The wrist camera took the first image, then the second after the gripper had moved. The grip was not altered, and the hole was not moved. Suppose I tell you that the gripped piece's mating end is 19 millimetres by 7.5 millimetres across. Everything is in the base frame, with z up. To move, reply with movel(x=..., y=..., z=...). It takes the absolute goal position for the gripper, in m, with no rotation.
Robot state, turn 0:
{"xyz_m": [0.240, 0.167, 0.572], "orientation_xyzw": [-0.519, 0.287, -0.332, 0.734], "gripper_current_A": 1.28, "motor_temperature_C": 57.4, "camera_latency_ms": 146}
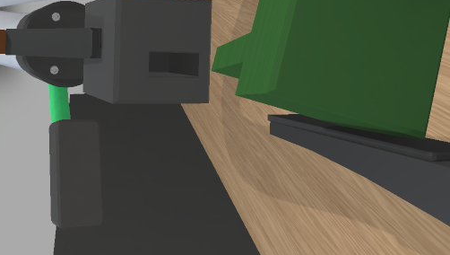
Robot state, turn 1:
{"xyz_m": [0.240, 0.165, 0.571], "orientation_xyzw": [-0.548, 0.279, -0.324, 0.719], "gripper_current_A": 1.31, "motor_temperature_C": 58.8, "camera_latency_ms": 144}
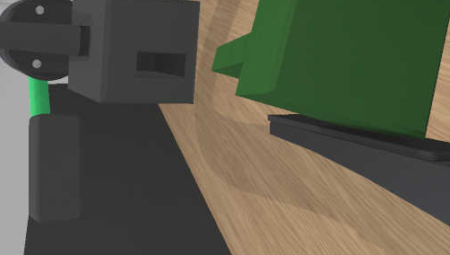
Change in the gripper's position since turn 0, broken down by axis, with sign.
[0.000, -0.002, -0.001]
